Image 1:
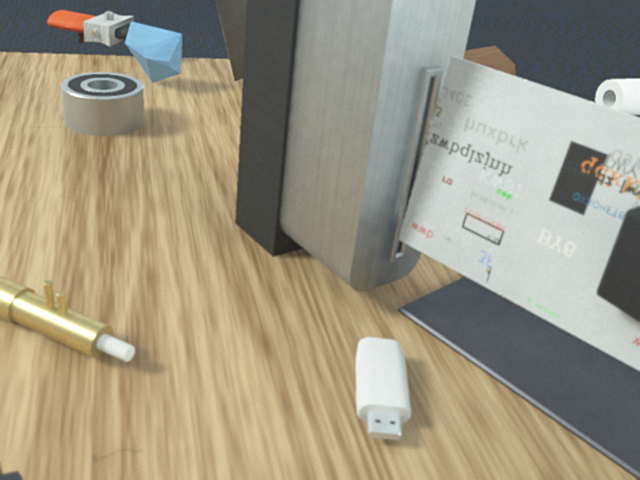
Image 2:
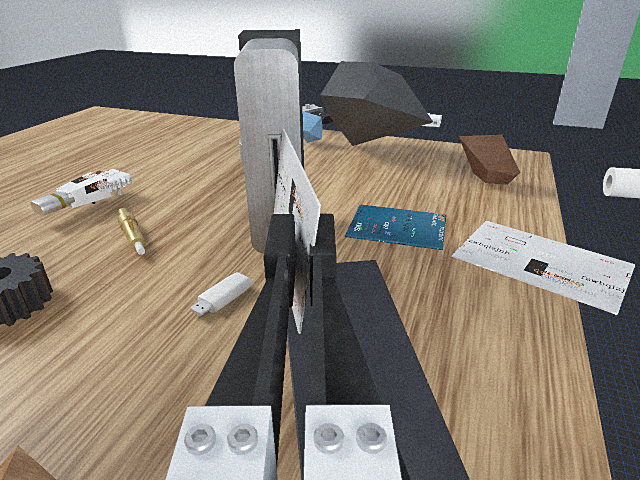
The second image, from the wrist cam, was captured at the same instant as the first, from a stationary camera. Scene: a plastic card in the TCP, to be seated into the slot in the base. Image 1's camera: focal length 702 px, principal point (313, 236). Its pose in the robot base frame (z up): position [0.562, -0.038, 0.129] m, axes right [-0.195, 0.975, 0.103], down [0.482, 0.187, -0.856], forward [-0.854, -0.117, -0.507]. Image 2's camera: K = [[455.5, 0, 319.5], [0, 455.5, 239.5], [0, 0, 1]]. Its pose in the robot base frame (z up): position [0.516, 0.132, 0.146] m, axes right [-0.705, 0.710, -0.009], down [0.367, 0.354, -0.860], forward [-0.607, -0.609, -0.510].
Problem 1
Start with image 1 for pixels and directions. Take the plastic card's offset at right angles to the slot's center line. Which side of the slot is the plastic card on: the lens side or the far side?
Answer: the lens side
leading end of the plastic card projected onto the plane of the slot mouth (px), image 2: (277, 180)
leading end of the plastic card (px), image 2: (277, 180)
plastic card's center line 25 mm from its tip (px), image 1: (501, 186)
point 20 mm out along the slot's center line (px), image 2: (276, 208)
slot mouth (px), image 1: (416, 172)

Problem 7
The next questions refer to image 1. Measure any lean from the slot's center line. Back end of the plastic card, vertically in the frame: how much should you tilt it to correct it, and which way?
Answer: 4.8°, down
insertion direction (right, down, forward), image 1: [-0.58, -0.47, 0.67]
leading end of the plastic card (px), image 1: (423, 152)

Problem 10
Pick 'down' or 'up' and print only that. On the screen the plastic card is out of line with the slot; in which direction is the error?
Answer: up

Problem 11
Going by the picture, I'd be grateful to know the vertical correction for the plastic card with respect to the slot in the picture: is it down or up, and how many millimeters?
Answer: Down, 6 mm
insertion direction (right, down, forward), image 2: [-0.04, -0.51, 0.86]
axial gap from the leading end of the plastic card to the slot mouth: 1 mm

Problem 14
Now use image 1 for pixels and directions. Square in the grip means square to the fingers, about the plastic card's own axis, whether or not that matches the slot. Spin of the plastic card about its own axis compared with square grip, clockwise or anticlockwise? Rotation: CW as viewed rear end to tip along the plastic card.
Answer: clockwise
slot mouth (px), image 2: (277, 191)
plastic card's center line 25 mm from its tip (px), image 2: (284, 201)

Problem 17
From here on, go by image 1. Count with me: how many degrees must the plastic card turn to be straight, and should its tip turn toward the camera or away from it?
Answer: 8.2 degrees, away from the camera.
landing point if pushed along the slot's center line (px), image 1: (421, 151)

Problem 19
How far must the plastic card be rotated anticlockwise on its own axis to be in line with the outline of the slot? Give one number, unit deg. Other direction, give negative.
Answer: 8.9
